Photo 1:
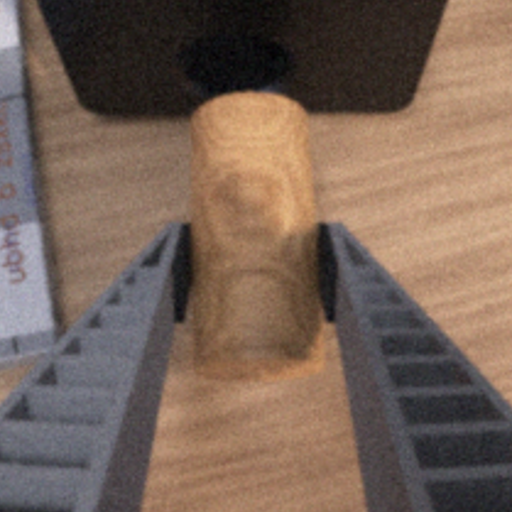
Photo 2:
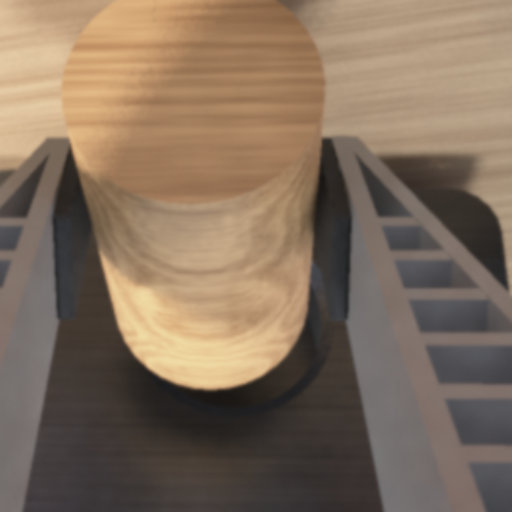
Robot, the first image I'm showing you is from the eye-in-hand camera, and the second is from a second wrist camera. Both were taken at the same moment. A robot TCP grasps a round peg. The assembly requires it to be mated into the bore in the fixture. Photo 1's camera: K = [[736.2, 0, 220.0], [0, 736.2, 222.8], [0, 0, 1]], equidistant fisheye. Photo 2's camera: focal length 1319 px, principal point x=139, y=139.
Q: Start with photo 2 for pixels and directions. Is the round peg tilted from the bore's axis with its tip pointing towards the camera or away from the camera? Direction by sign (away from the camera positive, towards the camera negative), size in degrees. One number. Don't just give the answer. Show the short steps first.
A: Tip at x=210, y=295
50 mm back along its center line: x=196, y=128
If it were straight, that would be at x=212, y=128
The difference has a component of 1.1 px towards the camera
At about 7.74 px/mm, that's 1.1 / 7.74 = 0.1 mm
Its back end leans asin(0.1 / 50) = 0° that way
So: 0
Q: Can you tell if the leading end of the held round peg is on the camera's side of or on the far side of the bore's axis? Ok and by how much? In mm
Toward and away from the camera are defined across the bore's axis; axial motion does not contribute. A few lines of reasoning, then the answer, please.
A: Photo 2: tip at x=210, y=295, bore at x=232, y=316
Photo 1: tip at x=248, y=123, bore at x=234, y=70
Let g be the gap along the axis, d the offset away from photo 2's camera, and s the offset to the right in photo 2
s ≈ -3.4 mm
In photo 2 it looks 2.9 mm out along the axis: 0.36 g + 0.93 d + 0.02 s = 2.9
In photo 1 it looks 12.7 mm out along the axis: 0.84 g + 0.55 d - 0.01 s = 12.7
Solving: g = 17.4 mm, d = -3.5 mm
So: Camera's side, 3.5 mm
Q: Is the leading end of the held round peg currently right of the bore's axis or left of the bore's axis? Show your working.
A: Tip at x=210, y=295, bore at x=232, y=316
Gap along the axis ≈ 17.4 mm
Pushed straight in, it lands at x=210, y=337
Its miss has a component of 21.6 px left
Scale that way ≈ 6.34 px/mm
Offset = 21.6 / 6.34 = 3.4 mm
So: Left
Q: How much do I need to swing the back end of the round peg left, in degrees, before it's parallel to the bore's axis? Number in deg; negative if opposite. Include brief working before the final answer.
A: Tip at x=210, y=295
50 mm back along its center line: x=196, y=128
If it were straight, that would be at x=212, y=128
The difference has a component of 16.0 px left
At about 8.87 px/mm, that's 16.0 / 8.87 = 1.8 mm
Its back end leans asin(1.8 / 50) = 2° that way, so its tip points right
So: -2
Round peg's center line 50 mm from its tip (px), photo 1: x=257, y=327
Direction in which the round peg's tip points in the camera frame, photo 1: [-0.02, -0.93, 0.37]
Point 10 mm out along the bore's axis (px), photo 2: x=233, y=292
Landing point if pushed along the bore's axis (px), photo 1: x=248, y=62
